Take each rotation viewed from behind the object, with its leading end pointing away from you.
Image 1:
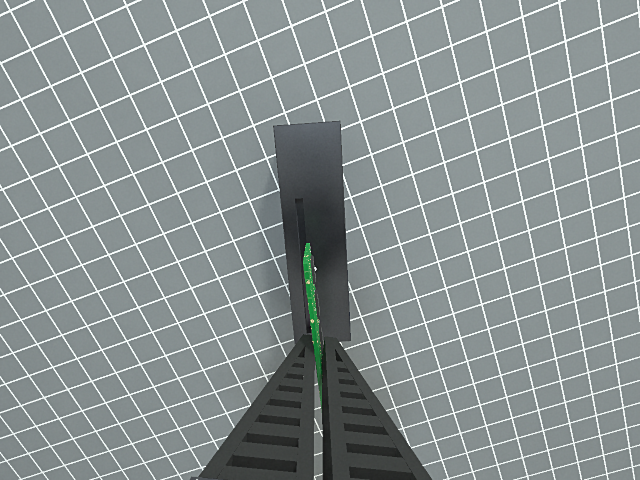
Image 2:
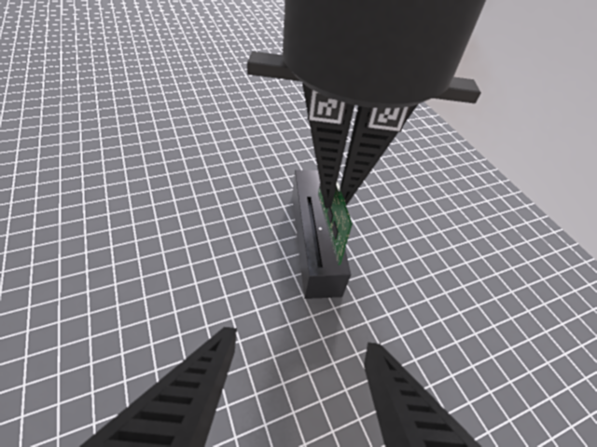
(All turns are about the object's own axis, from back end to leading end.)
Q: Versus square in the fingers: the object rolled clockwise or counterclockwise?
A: counterclockwise
